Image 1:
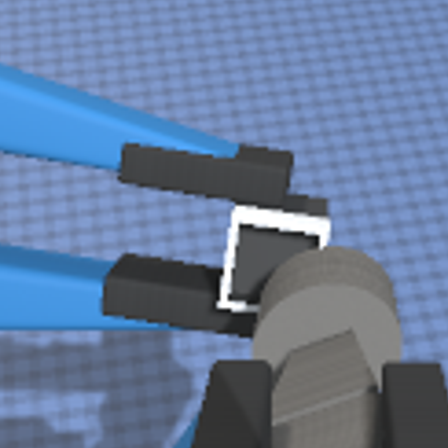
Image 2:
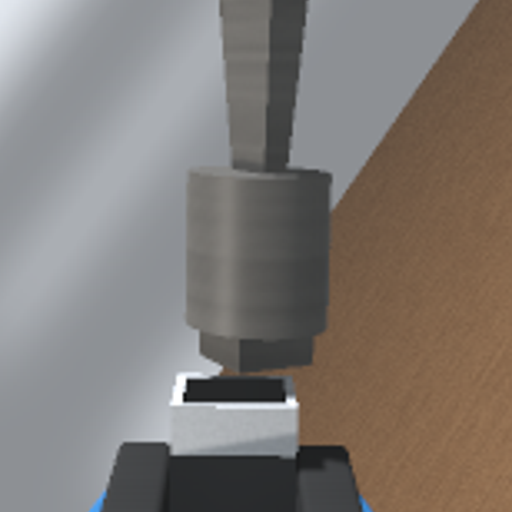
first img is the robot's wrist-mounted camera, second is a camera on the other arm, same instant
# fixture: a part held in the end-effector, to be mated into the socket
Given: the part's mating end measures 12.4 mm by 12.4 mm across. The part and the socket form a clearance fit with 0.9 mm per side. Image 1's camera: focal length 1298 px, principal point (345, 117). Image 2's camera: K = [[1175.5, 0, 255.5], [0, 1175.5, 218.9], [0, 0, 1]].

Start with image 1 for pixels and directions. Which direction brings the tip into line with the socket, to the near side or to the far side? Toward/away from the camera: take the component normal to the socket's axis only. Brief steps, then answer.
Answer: Image 1: tip at (327, 296), socket at (273, 268)
Image 2: tip at (255, 360), socket at (234, 390)
Let g be the gap along the axis, d the offset away from image 1's camera, and s the offset to the right in image 1
s ≈ 9.5 mm
In image 1 it looks 3.5 mm out along the axis: 0.27 g + 0.96 d - 0.07 s = 3.5
In image 2 it looks 4.4 mm out along the axis: 0.97 g + 0.02 d + 0.26 s = 4.4
Solving: g = 1.9 mm, d = 3.8 mm
=> Near side
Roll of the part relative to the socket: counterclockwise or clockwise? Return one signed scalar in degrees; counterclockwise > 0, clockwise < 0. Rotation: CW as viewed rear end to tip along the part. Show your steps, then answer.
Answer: Across its tip, its midline runs from (295, 307) to (359, 284)
Matched to the socket, that would run from (293, 290) to (361, 301)
So it's rolled about 29° counterclockwise
=> 29
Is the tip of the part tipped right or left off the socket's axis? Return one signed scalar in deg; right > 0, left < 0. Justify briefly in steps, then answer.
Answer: Tip at (327, 296)
50 mm back along its center line: (326, 404)
If it were straight, that would be at (327, 404)
The difference has a component of 1.3 px left
At about 7.44 px/mm, that's 1.3 / 7.44 = 0.2 mm
Its rear end leans asin(0.2 / 50) = 0° that way
=> 0
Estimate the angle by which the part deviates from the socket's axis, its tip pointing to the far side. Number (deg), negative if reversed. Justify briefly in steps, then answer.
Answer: Tip at (327, 296)
50 mm back along its center line: (326, 404)
If it were straight, that would be at (327, 404)
The difference has a component of 0.0 px to the far side
At about 7.1 px/mm, that's 0.0 / 7.1 = 0.0 mm
Its rear end leans asin(0.0 / 50) = 0° that way
=> 0
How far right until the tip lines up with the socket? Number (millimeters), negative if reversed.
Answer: -9.5
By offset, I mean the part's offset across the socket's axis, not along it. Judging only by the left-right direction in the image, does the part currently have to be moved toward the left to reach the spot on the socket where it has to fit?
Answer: Yes
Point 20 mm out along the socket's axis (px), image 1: (268, 302)
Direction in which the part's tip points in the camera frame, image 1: [-0.01, -0.16, 0.99]
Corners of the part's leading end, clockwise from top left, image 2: (201, 356), (269, 348), (310, 365), (239, 374)
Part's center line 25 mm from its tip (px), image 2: (258, 193)
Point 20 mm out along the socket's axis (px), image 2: (237, 249)
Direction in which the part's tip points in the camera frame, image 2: [-0.02, 0.99, 0.12]
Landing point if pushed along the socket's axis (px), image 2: (255, 373)
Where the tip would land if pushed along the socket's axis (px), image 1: (327, 292)
